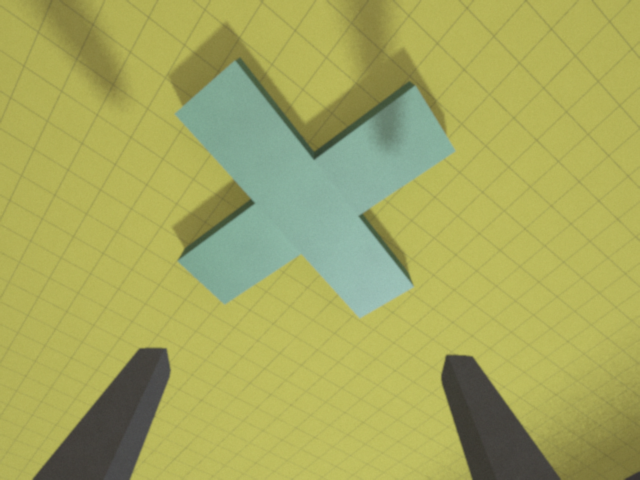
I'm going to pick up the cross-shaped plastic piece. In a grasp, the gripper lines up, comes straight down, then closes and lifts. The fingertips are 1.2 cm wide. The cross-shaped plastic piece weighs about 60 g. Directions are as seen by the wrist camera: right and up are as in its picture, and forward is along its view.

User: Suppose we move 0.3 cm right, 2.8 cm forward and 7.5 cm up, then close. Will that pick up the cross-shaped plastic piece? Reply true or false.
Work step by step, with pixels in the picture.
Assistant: Open fingertips: (204, 138) and (431, 146)
Their height above the table: 0.7 cm
Way in: a finger hits the cross-shaped plastic piece at (449, 141).
Answer: false
